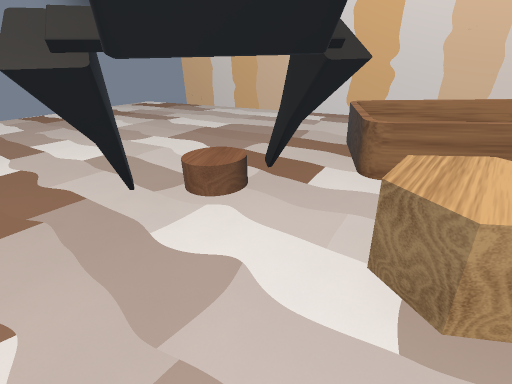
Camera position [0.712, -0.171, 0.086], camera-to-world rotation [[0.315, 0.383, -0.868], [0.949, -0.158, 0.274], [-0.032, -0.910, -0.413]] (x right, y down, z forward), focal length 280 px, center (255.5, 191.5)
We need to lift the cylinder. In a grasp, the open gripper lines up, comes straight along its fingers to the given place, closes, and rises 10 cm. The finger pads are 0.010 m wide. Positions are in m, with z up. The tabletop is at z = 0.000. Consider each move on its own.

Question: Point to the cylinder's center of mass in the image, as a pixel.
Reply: [215, 169]

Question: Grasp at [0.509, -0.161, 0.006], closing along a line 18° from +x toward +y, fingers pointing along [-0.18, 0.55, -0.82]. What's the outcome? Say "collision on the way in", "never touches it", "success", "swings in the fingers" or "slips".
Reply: slips

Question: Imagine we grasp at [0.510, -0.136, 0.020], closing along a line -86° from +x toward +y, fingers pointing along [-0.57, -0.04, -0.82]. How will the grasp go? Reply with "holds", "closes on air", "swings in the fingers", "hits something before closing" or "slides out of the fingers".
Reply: holds

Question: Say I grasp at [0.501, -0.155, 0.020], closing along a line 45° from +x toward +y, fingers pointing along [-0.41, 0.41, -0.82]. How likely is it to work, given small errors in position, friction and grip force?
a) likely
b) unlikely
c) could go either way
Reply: c

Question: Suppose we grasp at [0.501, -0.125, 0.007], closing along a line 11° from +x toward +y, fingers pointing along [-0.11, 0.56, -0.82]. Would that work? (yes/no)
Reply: yes

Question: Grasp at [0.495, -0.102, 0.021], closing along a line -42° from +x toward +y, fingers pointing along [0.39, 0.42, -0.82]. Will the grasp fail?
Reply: Yes.

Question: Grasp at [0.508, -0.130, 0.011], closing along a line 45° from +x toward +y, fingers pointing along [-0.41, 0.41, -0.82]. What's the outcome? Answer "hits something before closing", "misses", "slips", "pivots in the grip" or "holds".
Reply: holds

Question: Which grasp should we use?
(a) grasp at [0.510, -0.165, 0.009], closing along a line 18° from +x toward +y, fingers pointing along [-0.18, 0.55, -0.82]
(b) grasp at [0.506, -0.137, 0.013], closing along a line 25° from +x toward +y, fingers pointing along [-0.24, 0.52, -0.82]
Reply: (b)
